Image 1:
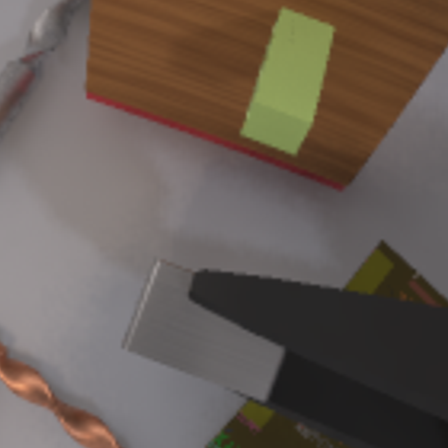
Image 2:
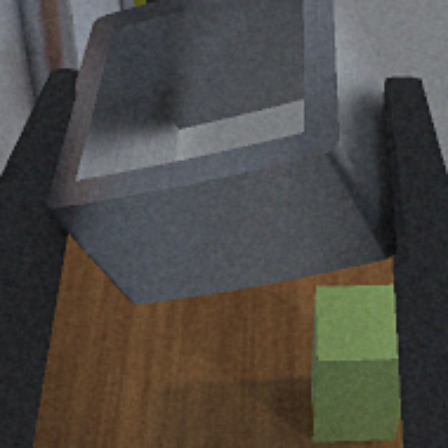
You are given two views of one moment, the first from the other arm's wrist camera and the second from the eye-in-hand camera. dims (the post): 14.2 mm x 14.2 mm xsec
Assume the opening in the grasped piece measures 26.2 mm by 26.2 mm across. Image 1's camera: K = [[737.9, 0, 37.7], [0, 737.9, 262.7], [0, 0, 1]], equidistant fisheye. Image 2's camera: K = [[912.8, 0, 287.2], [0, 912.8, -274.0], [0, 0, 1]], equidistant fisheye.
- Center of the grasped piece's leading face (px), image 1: (220, 285)
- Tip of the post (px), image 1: (275, 129)
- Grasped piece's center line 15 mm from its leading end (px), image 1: (197, 346)
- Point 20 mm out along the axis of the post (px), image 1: (254, 199)
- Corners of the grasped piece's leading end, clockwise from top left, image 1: (154, 257), (302, 313), (274, 308), (151, 262)
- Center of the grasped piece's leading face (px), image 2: (262, 180)
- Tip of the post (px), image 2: (363, 321)
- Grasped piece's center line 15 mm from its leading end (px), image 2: (214, 104)
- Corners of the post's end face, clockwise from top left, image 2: (315, 286), (405, 283), (414, 357), (317, 361)
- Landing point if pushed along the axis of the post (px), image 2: (265, 322)
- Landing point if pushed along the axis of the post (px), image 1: (259, 160)
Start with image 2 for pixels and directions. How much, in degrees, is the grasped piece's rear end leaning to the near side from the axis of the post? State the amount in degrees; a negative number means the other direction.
1
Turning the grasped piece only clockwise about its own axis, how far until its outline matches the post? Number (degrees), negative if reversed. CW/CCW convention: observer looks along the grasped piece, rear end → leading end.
-1
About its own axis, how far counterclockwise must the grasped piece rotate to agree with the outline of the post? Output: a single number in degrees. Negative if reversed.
1
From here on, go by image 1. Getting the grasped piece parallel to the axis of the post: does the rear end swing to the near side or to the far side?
Near side
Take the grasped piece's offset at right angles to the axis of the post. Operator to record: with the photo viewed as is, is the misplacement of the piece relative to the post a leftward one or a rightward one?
Leftward
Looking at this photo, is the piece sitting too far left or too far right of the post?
It's sitting too far left.
